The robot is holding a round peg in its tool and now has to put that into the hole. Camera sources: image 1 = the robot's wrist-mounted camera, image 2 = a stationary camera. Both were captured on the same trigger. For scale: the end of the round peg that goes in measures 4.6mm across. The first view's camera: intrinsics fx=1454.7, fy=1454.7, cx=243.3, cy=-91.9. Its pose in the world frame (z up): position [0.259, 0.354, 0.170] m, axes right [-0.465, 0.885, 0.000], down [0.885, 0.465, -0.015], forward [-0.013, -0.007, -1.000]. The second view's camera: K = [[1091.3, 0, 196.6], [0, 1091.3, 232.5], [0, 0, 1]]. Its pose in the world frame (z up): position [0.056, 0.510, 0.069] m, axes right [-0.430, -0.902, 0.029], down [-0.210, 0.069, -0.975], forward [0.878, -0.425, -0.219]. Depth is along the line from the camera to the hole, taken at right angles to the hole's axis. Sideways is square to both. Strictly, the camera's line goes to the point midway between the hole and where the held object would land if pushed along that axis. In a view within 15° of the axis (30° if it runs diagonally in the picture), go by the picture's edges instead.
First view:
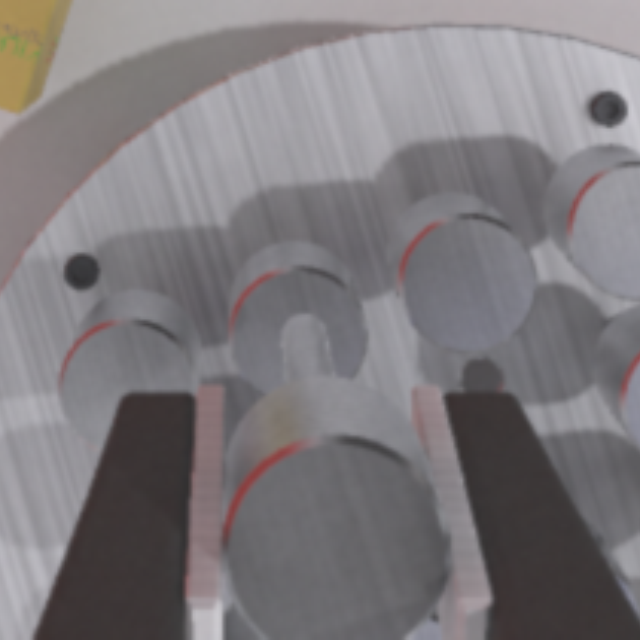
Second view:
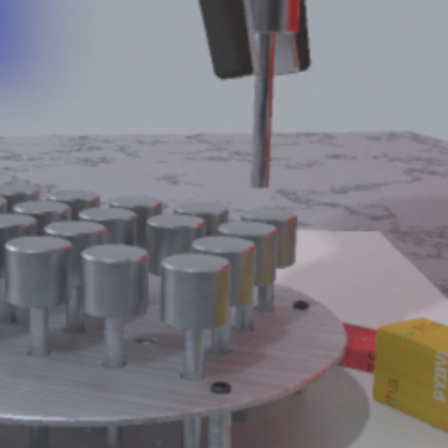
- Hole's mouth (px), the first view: (481,379)
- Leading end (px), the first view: (304,336)
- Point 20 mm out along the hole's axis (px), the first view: (510,433)
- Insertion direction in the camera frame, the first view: [0.00, 0.02, 1.00]
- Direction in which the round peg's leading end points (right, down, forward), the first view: [0.00, 0.02, 1.00]
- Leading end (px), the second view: (259,186)
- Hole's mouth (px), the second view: (145,340)
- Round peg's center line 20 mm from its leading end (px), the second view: (263,106)
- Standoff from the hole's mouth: 37.9 mm
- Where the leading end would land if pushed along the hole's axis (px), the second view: (253,331)
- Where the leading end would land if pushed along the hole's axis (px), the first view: (291,253)

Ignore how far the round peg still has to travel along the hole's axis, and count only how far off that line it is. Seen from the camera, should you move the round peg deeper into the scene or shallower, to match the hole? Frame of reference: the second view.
Shallower

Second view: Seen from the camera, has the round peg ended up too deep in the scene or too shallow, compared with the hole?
Too deep
